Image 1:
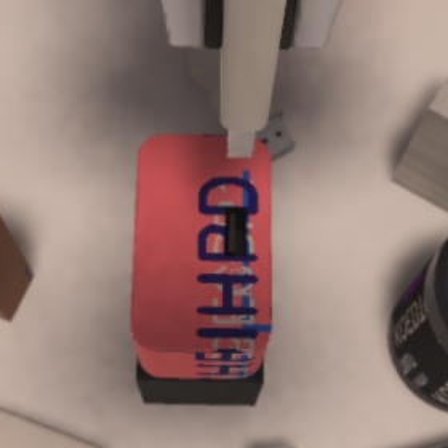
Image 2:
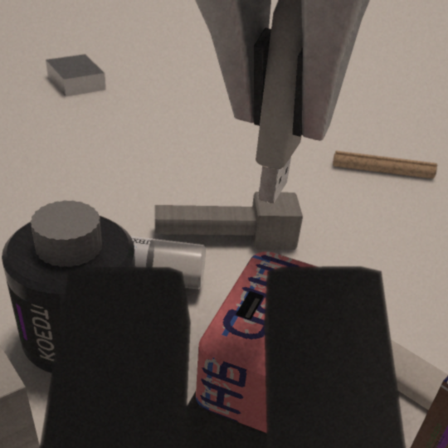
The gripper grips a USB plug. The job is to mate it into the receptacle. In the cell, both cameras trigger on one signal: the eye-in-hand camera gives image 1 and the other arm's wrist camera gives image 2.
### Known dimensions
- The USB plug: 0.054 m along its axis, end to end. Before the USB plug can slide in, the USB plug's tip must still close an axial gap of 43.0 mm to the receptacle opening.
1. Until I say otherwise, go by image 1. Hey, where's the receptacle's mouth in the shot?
(235, 231)
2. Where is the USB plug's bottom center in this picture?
(239, 128)
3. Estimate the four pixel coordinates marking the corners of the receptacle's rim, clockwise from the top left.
(225, 206), (247, 207), (247, 256), (224, 256)
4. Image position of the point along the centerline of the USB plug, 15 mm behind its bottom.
(244, 71)
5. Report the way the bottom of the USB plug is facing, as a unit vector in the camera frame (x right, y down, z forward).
[0.01, 0.25, 0.97]
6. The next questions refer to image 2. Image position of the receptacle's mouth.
(250, 305)
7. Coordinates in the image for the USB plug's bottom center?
(272, 191)
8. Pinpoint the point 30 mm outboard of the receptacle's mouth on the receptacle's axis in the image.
(260, 229)
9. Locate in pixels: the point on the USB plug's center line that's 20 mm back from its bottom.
(282, 123)
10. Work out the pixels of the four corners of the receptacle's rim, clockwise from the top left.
(249, 290), (264, 295), (250, 320), (235, 315)
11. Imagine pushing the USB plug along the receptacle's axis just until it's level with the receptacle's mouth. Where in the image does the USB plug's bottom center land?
(256, 304)
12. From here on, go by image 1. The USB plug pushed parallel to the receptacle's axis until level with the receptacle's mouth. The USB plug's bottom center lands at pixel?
(228, 235)
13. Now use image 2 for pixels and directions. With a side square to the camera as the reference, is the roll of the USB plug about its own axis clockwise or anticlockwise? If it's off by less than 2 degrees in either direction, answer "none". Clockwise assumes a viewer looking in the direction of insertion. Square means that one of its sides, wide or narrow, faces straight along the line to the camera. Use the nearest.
Clockwise
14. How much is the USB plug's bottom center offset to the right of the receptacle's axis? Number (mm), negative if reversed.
+1.9
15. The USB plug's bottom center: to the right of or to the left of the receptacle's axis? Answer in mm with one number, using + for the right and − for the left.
+1.9
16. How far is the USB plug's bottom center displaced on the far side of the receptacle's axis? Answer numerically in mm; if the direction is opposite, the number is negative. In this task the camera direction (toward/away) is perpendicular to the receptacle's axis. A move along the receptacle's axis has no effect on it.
+0.5
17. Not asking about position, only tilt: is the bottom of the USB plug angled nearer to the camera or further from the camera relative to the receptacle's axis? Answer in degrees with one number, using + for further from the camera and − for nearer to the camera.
+1
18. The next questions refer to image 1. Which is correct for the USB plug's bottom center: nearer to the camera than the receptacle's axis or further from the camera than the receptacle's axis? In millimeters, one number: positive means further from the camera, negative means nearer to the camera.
-1.2
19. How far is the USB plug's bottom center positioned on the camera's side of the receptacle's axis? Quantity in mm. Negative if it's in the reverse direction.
+1.2
